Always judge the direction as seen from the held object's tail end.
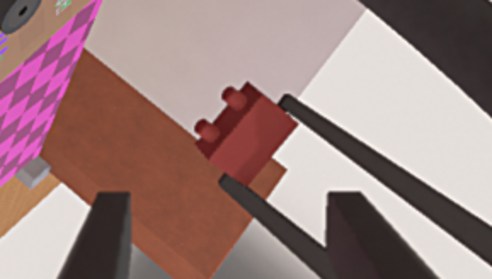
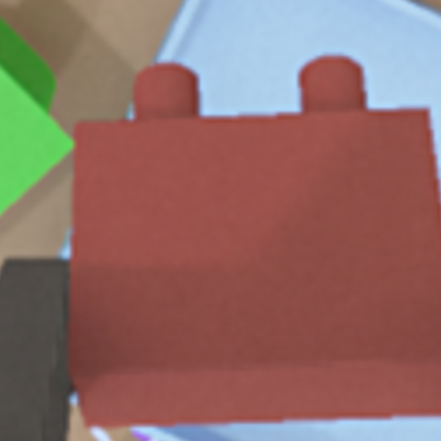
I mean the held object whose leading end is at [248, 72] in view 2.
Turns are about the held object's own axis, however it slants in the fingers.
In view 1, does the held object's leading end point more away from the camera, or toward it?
Toward

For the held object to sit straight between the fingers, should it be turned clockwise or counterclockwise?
Clockwise

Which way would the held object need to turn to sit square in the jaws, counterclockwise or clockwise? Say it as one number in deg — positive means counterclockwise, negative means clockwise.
-4
